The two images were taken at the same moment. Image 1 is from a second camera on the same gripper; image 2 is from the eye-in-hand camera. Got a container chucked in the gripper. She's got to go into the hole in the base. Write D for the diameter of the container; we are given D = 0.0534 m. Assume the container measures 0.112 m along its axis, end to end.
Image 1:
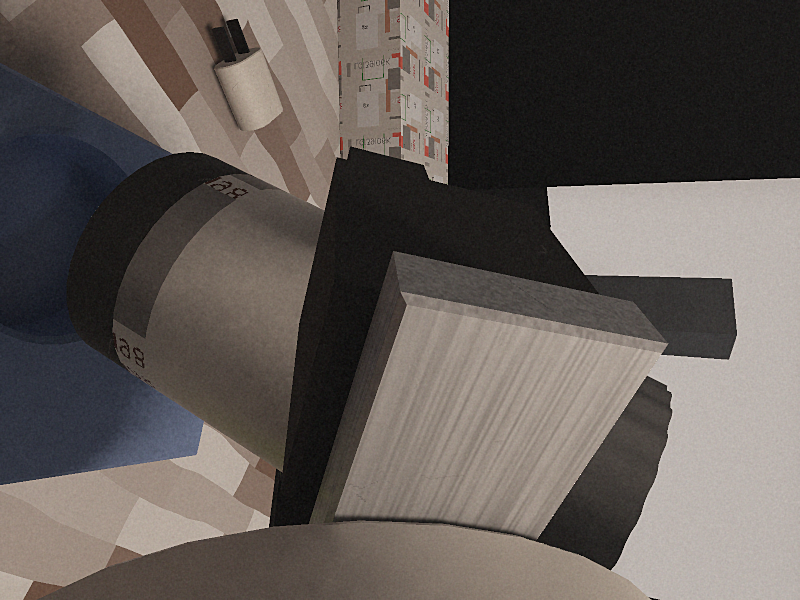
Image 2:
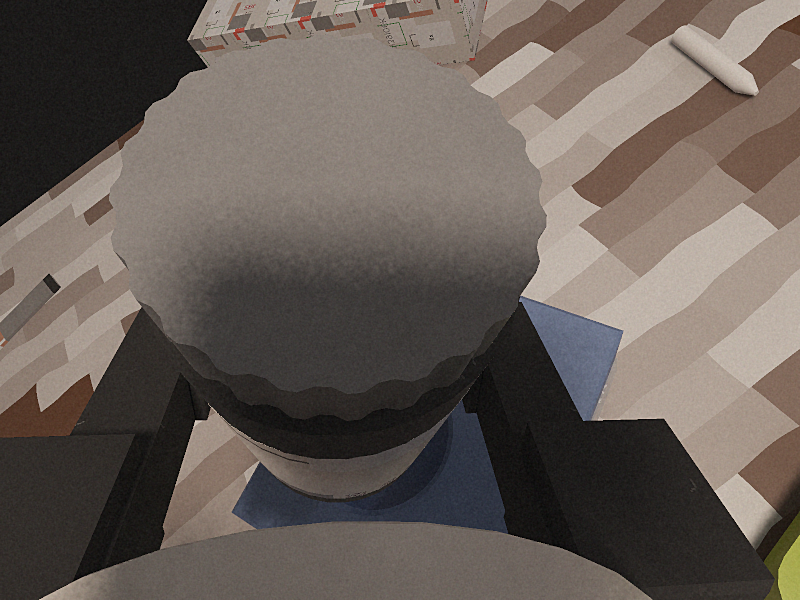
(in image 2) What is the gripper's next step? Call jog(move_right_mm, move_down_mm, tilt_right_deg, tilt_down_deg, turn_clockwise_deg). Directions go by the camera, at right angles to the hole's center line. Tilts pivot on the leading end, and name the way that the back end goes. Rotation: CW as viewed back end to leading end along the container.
jog(-0.5, -1.5, -20, 0, 0)
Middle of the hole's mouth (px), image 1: (69, 238)
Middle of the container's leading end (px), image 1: (163, 254)
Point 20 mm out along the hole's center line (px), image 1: (120, 245)
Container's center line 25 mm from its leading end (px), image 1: (244, 300)
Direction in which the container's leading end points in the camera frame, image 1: [-0.86, -0.44, 0.26]
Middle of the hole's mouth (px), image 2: (373, 429)
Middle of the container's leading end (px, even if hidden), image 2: (340, 410)
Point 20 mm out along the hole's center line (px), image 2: (356, 417)
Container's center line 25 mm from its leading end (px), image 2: (340, 387)
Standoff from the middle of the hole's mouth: 36.5 mm
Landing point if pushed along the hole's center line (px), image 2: (375, 433)
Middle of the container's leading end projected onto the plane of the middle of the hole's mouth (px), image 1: (64, 241)
